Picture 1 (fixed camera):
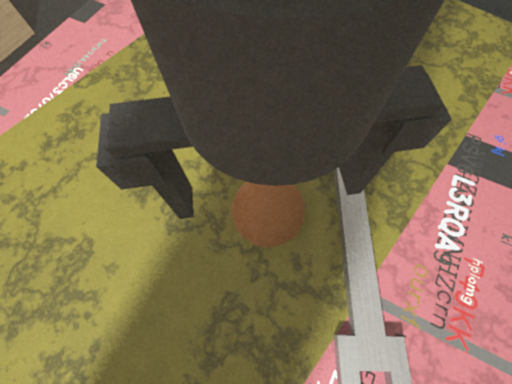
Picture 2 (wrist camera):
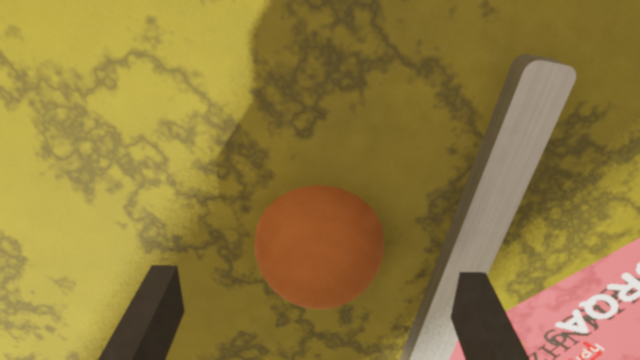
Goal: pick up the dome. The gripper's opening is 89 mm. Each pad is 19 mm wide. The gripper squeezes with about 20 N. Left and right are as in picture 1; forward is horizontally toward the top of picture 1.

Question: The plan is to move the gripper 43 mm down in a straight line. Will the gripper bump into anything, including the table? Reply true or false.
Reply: true
